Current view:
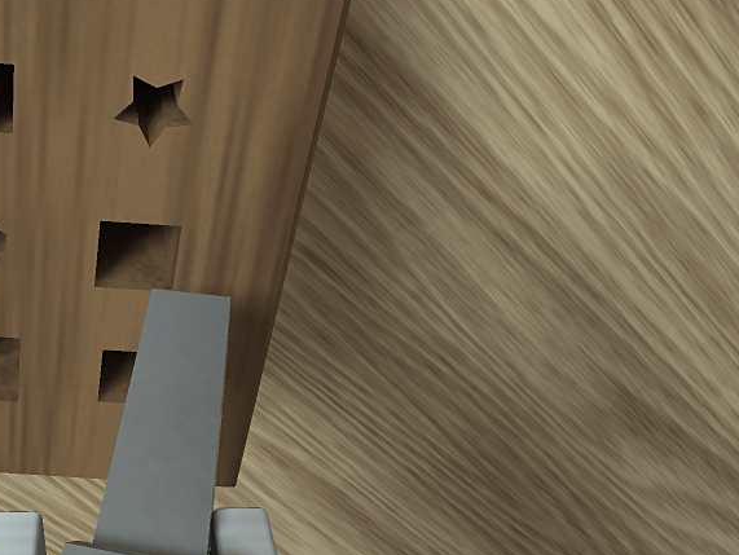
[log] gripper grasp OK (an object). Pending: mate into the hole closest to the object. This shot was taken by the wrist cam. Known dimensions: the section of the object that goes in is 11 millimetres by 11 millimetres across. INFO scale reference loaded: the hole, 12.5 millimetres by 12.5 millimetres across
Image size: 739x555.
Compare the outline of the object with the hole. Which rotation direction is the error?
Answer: Counterclockwise
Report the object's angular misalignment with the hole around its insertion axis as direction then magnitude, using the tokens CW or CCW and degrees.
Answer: CCW 6.6
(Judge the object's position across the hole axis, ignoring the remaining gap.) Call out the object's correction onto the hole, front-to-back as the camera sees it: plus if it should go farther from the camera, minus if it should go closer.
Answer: -4.4 mm
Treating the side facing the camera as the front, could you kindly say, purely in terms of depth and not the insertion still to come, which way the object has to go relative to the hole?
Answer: Toward the front
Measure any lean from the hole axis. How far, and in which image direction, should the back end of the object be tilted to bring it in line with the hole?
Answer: 12.8° to the right
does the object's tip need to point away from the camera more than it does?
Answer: yes
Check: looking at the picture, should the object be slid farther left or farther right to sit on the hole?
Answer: Farther left
